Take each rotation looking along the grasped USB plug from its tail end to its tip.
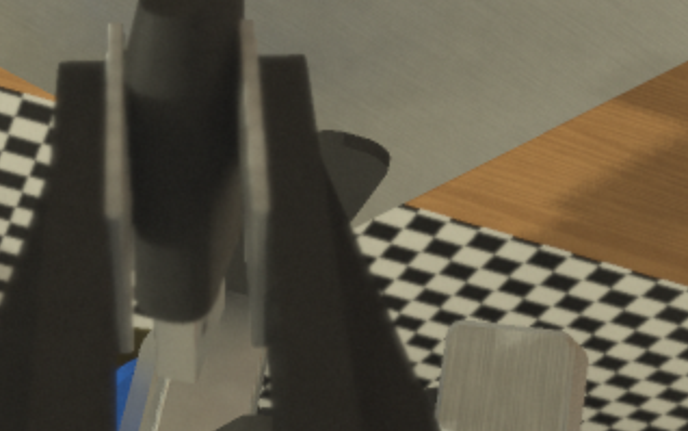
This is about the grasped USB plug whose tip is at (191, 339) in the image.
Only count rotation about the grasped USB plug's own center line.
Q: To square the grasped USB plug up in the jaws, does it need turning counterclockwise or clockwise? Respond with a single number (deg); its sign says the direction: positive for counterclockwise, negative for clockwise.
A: 18
